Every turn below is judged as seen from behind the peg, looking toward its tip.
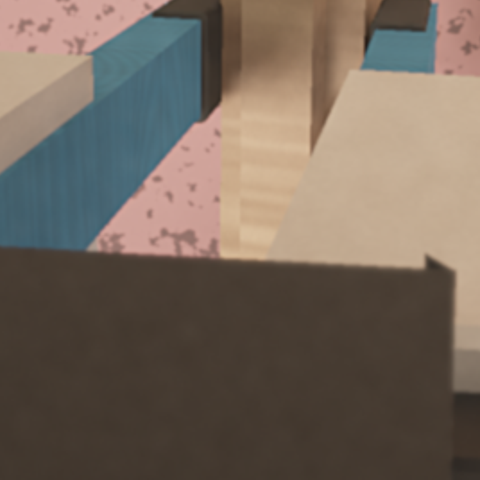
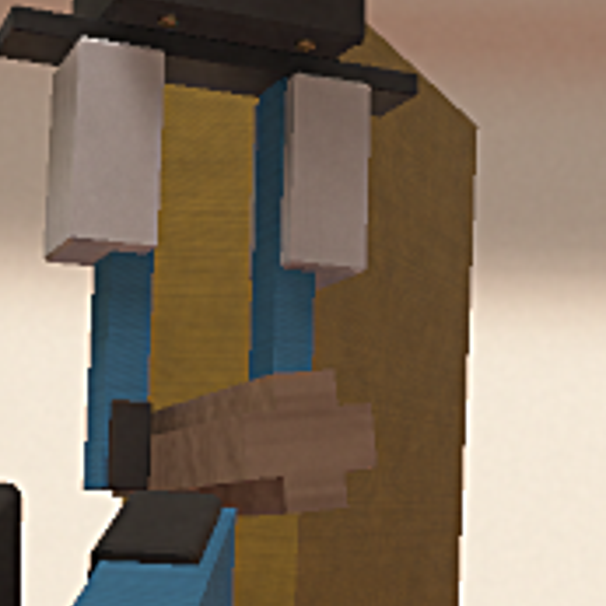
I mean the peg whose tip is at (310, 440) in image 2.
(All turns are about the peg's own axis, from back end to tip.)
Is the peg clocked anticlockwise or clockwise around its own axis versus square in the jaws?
Clockwise

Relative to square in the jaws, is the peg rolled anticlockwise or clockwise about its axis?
Clockwise
